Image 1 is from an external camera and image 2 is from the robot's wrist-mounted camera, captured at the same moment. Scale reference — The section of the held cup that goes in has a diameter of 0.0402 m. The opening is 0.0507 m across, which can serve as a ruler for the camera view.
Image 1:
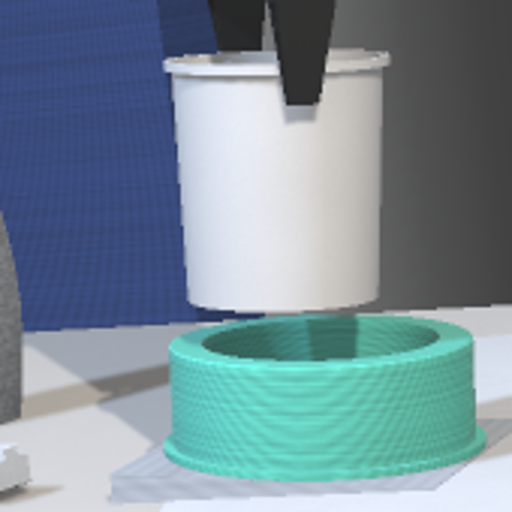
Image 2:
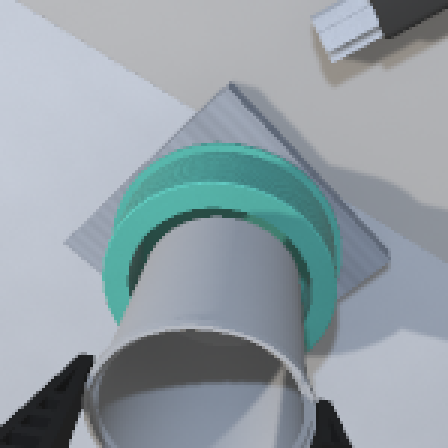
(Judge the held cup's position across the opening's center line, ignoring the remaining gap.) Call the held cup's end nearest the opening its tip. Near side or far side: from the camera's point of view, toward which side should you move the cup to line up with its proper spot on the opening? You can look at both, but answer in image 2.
Far side
